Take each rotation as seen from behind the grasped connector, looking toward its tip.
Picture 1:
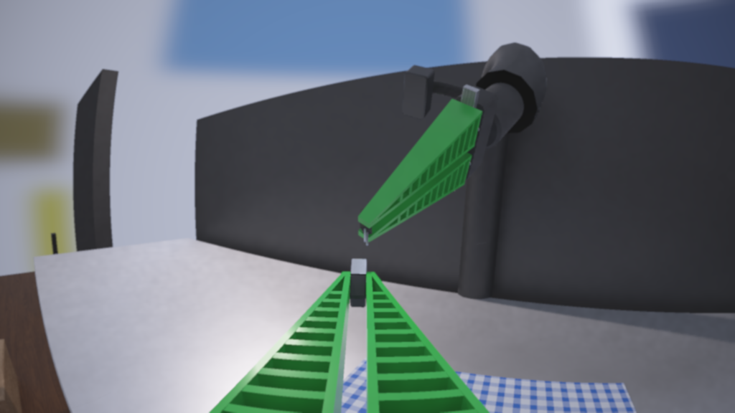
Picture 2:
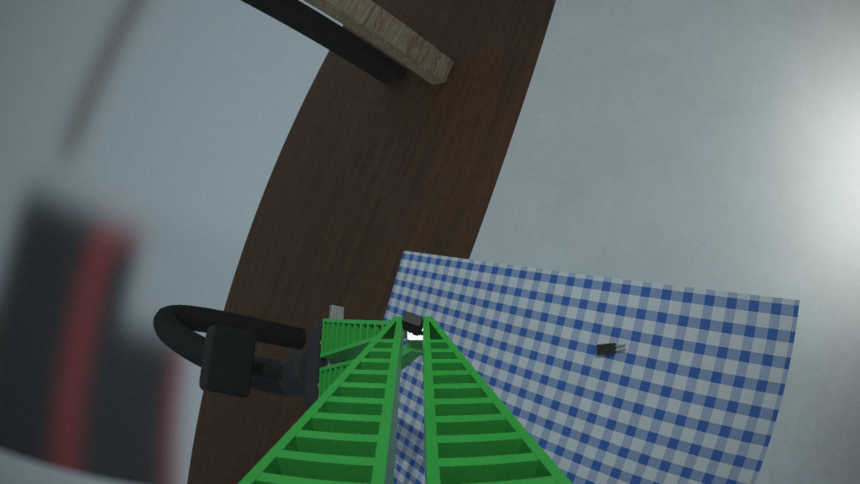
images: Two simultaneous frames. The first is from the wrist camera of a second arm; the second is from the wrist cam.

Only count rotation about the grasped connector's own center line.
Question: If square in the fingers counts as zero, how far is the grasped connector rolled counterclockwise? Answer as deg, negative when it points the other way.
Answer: -20

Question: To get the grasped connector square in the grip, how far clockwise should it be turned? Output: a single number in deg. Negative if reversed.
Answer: -20
